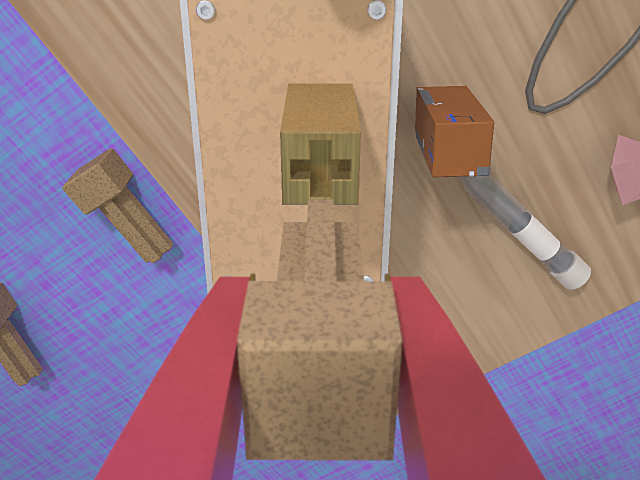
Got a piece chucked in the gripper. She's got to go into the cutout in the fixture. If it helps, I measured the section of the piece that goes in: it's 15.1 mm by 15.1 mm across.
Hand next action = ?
It's lined up and straight, so slide it straight in.
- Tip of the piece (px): (320, 231)
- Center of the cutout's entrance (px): (320, 169)
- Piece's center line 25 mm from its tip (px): (320, 297)
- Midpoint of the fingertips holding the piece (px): (319, 300)
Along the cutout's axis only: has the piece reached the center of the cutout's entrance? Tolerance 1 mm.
No
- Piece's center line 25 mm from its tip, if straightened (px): (321, 297)
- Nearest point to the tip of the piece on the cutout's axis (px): (320, 231)
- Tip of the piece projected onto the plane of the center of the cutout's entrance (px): (320, 169)
